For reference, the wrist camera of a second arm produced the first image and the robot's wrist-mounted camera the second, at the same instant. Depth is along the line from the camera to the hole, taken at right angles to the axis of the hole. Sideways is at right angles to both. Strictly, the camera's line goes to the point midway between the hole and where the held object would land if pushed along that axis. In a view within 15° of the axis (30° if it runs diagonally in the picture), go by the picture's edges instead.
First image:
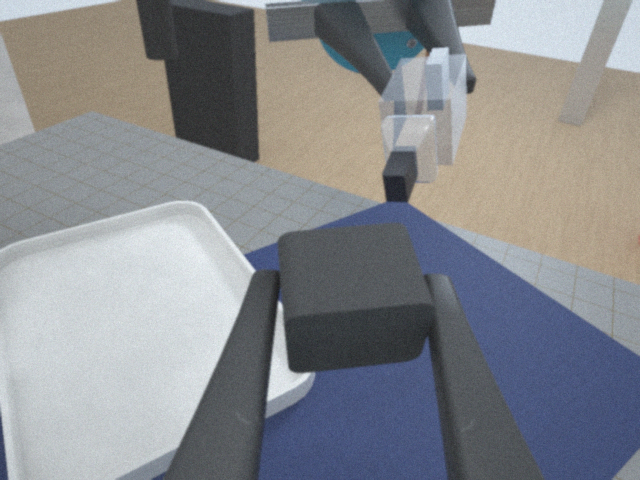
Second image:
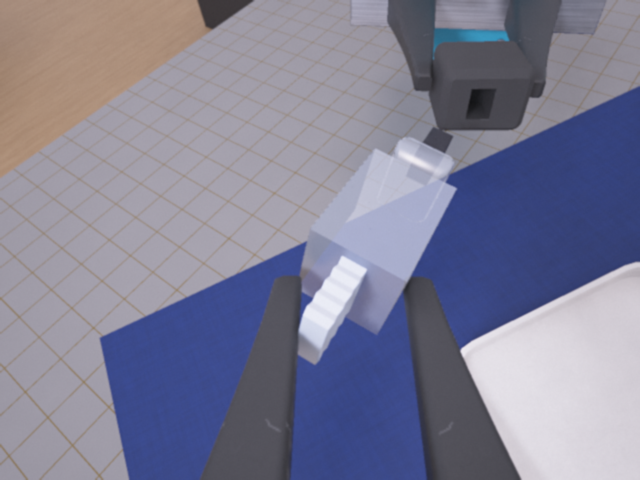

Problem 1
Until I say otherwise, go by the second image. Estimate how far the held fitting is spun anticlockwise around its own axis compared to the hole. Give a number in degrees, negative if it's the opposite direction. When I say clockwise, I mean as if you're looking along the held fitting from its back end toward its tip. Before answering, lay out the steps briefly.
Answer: Across its tip, its midline runs from (428, 138) to (447, 147)
Matched to the hole, that would run from (428, 140) to (448, 145)
So it's rolled about 13° clockwise
Answer: -13
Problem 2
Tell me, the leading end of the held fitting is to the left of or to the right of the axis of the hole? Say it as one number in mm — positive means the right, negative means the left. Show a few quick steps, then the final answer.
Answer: Tip at (437, 143), hole at (480, 104)
Gap along the axis ≈ 21.9 mm
Pushed straight in, it lands at (428, 106)
Its miss has a component of 50.0 px to the left
Scale that way ≈ 3.23 px/mm
Offset = 50.0 / 3.23 = 15.5 mm
Answer: -15.5
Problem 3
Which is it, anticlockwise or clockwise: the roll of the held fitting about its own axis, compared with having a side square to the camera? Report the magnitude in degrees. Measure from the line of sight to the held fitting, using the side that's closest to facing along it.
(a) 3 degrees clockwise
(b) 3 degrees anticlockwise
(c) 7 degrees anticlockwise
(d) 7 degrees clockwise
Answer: c
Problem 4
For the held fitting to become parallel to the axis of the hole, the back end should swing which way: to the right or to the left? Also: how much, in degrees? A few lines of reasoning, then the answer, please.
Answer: Tip at (437, 143)
50 mm back along its center line: (366, 253)
If it were straight, that would be at (470, 268)
The difference has a component of 91.7 px to the left
At about 4.42 px/mm, that's 91.7 / 4.42 = 20.7 mm
Its back end leans asin(20.7 / 50) = 24° that way, so its tip points to the right
Answer: Right, 24 degrees
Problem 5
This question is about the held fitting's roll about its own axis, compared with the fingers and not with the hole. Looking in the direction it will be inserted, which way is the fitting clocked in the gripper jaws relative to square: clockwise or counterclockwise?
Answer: Clockwise
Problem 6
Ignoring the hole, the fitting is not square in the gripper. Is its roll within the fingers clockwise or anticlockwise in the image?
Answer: Clockwise
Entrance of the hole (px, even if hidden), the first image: (346, 252)
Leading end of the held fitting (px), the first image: (394, 189)
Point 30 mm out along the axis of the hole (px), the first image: (329, 173)
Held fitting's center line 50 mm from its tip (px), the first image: (428, 102)
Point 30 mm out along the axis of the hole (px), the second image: (502, 157)
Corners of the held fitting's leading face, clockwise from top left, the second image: (434, 126), (453, 135), (441, 159), (423, 150)
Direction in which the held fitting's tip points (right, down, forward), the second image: [0.49, -0.64, 0.60]
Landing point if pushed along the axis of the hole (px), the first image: (415, 247)
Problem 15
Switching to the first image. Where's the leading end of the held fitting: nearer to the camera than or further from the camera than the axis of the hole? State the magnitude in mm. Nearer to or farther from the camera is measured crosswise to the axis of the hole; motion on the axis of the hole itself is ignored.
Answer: Further, 5.2 mm
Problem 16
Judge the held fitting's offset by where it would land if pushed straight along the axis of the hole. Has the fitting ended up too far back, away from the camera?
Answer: Yes
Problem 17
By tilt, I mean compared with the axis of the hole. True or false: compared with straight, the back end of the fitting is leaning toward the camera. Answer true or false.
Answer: false
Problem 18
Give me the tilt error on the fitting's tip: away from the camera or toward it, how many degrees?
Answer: Toward the camera, 9°
